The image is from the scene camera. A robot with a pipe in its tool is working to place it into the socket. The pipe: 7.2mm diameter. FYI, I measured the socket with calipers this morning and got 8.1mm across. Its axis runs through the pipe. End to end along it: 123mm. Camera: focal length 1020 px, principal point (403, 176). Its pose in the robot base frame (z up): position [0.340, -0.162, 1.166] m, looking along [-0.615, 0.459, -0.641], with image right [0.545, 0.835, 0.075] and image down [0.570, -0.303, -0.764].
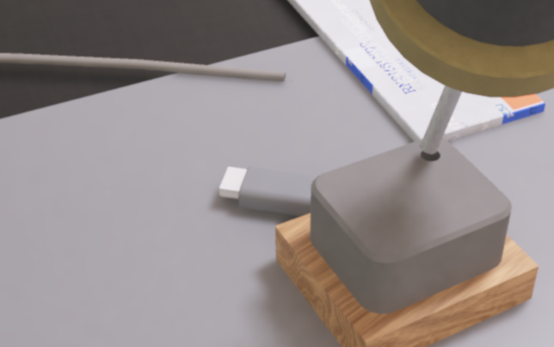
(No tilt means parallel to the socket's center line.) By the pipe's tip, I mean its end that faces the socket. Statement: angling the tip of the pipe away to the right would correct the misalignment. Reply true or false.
true

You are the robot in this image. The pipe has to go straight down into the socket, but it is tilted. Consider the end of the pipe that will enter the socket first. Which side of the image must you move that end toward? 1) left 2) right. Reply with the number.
2

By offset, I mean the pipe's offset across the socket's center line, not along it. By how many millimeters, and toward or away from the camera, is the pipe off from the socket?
1.3 mm toward the camera.

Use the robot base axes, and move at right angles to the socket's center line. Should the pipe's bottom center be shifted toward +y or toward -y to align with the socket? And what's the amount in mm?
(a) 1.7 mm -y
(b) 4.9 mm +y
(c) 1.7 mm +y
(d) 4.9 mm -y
c

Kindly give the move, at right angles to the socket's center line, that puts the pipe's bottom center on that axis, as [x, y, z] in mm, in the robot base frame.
[-0.3, 1.7, 0.0]

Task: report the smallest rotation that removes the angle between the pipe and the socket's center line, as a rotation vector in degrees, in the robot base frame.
[12, -6, 0]

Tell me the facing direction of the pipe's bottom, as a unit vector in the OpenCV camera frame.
[-0.31, 0.74, 0.60]

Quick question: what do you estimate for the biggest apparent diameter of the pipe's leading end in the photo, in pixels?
18 px

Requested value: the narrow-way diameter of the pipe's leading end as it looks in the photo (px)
10 px

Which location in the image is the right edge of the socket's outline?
(440, 156)

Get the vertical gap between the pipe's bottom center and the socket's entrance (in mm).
4.4 mm

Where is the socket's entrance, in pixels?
(430, 154)

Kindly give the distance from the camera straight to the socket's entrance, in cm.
40.9 cm

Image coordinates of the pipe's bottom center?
(428, 148)

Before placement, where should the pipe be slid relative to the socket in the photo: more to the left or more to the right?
It should be slid more to the right.

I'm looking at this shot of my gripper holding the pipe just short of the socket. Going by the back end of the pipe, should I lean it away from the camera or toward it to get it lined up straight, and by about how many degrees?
Toward the camera, 2°

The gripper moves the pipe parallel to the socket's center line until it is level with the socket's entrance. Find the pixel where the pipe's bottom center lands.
(427, 156)
